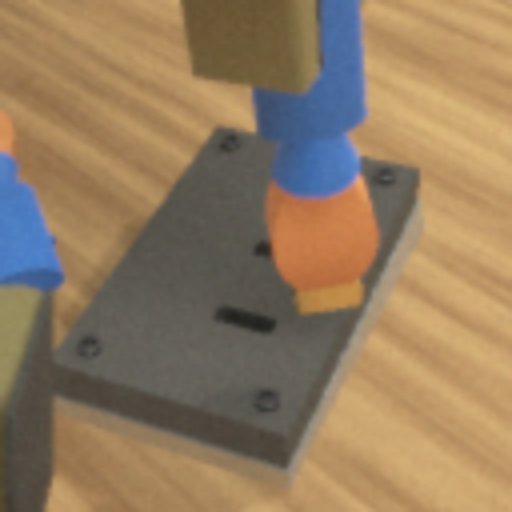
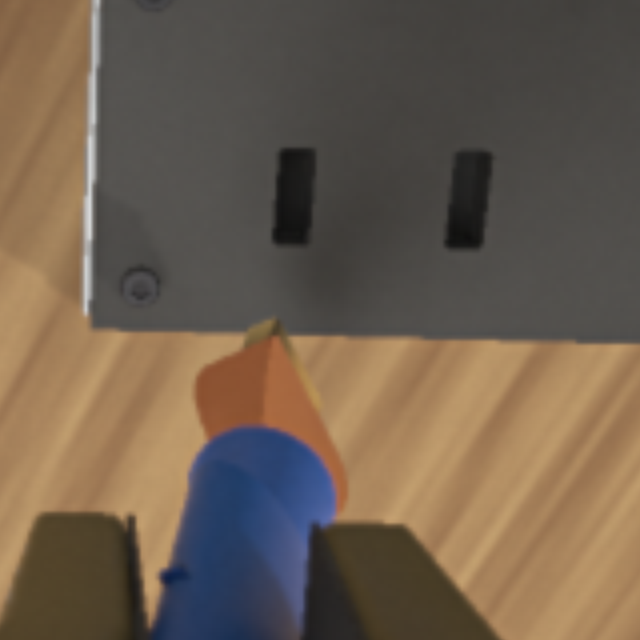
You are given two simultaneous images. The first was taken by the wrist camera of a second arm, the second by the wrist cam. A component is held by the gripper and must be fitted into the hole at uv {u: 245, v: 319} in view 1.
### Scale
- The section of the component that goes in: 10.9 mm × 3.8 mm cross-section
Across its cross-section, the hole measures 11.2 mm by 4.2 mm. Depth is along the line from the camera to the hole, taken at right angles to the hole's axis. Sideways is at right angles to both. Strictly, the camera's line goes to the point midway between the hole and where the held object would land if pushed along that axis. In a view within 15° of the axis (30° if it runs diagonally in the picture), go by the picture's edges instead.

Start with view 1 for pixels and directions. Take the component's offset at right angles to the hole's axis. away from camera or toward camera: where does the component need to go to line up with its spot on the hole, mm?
away from camera, 7.3 mm
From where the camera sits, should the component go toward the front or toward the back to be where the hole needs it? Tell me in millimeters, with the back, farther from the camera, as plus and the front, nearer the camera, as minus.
+7.3 mm
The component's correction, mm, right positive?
-14.1 mm
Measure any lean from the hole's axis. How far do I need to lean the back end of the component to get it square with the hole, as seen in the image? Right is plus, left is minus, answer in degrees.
4°
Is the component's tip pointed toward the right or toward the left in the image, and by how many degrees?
Toward the right, 4°
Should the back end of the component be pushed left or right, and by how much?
Right, 4°
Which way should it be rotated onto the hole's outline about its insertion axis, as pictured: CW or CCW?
CW
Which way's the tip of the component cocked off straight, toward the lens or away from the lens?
Away
